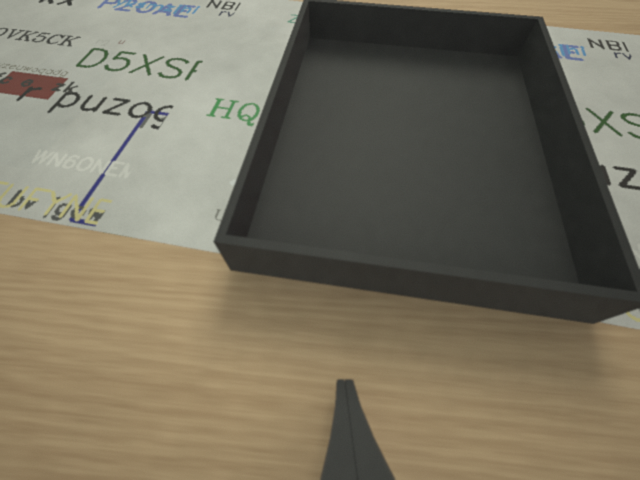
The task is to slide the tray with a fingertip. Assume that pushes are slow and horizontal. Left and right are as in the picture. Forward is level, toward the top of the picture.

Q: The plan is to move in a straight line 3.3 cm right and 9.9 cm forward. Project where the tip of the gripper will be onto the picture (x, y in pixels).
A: (398, 188)

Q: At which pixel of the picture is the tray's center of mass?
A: (410, 130)

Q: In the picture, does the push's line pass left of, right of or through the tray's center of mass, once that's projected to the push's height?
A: Through it

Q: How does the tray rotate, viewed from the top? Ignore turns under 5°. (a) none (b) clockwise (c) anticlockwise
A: a
